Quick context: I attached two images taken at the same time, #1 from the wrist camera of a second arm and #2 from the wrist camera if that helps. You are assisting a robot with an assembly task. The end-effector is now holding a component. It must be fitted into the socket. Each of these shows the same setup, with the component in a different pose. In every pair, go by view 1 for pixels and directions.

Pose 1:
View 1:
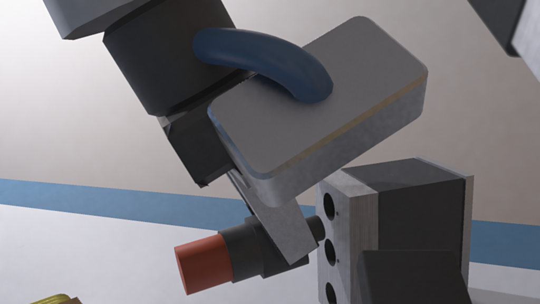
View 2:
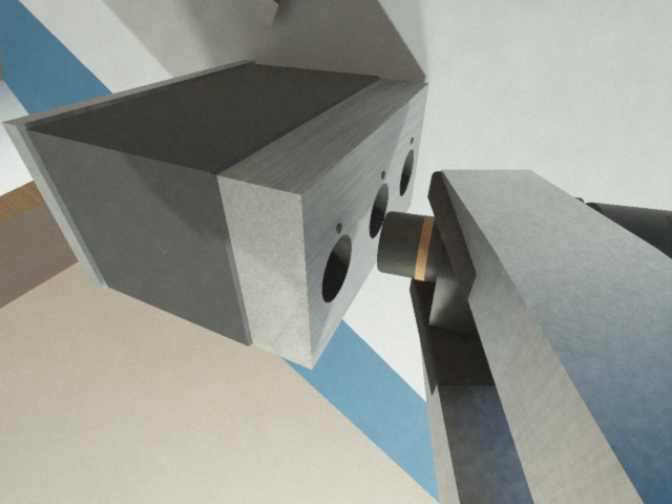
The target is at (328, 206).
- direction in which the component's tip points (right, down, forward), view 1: [0.93, -0.24, 0.29]

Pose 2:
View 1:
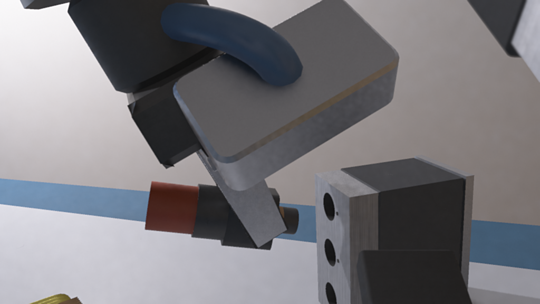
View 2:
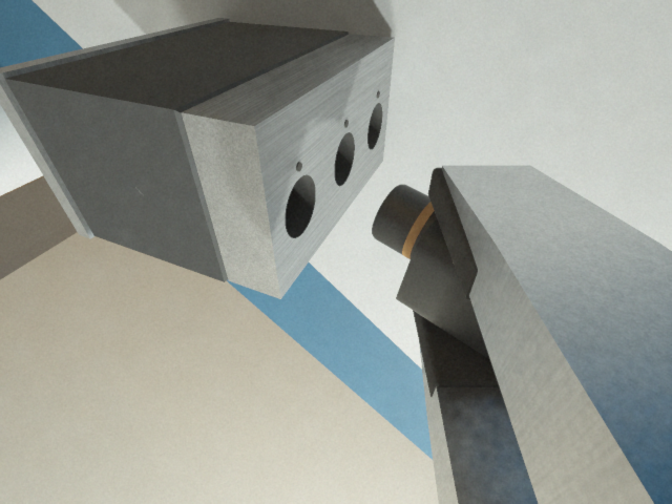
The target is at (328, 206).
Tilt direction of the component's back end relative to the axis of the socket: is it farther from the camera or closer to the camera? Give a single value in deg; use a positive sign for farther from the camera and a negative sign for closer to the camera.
2
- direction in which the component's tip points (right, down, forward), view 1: [0.97, 0.13, 0.20]

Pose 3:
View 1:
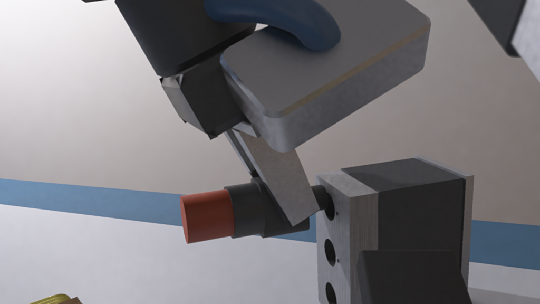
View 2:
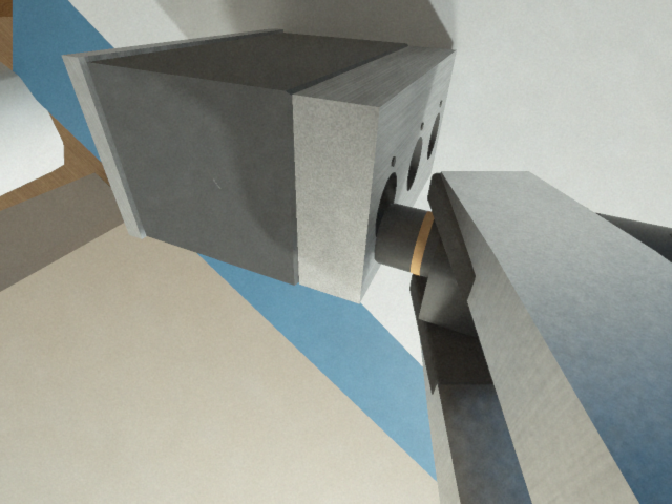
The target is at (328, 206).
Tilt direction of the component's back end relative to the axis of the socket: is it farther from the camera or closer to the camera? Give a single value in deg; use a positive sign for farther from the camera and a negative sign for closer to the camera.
0
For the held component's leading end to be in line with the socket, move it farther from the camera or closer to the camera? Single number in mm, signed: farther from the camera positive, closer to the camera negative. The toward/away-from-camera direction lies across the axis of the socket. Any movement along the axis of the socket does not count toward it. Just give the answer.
-2.3
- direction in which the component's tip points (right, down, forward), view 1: [0.95, -0.12, 0.28]

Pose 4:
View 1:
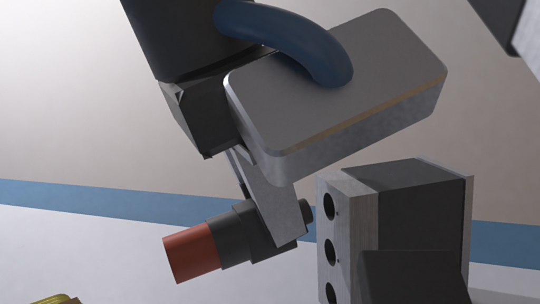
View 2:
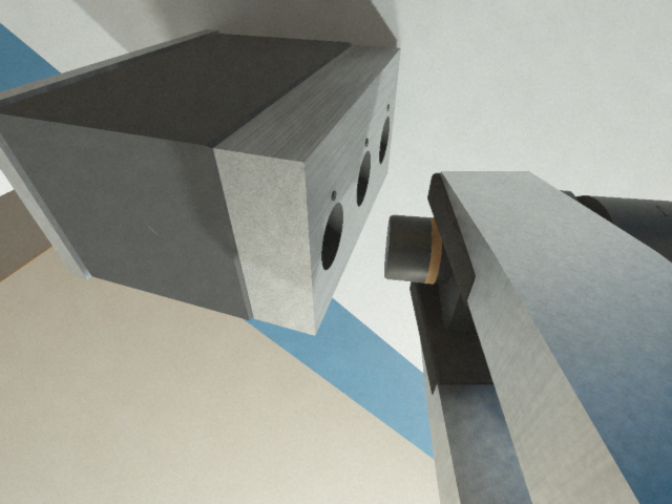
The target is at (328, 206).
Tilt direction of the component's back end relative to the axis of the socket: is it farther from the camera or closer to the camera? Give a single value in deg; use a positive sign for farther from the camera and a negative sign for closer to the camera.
4
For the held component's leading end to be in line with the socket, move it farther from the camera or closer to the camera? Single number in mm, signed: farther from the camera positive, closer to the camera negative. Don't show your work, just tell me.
0.4
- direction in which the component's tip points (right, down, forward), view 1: [0.93, -0.31, 0.22]
